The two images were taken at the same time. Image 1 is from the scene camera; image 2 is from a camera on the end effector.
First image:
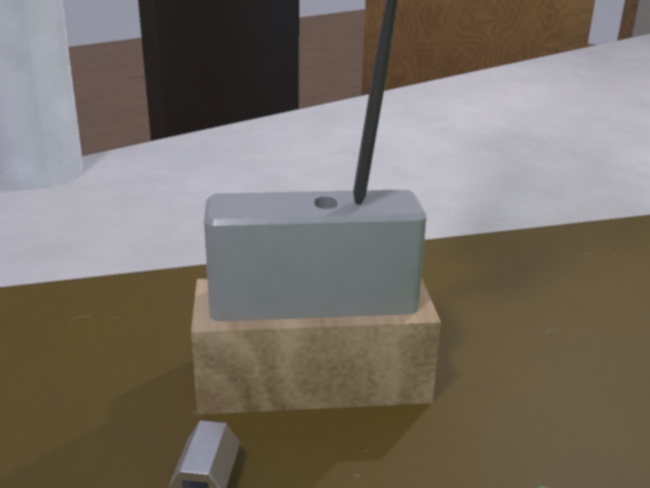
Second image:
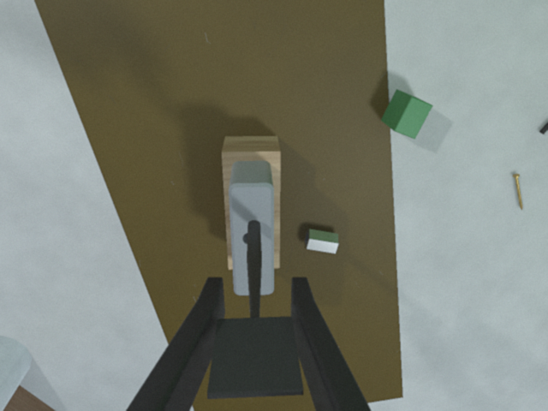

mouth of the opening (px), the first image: (325, 202)
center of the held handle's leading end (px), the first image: (357, 202)
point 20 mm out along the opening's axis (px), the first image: (326, 156)
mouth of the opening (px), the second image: (251, 238)
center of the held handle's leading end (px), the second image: (254, 222)
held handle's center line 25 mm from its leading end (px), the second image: (254, 236)
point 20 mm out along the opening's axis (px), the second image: (251, 254)
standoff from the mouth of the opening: 0.7 mm
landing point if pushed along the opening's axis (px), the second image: (254, 221)
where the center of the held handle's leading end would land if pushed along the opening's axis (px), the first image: (357, 203)

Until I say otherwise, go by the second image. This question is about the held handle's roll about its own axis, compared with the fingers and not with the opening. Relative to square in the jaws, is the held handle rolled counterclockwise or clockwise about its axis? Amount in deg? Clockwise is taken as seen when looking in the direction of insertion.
0°

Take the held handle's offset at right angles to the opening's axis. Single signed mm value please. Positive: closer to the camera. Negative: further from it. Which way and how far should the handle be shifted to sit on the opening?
-13.1

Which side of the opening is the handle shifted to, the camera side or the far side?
The camera side, 13.1 mm.

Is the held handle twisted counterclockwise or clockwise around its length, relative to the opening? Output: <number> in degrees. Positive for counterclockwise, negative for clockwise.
0

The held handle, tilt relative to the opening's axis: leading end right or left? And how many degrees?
0°

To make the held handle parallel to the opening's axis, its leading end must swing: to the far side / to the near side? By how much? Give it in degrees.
7° to the near side

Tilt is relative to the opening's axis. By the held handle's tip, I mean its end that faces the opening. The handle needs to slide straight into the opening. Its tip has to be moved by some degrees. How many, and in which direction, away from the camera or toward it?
7 degrees, toward the camera.
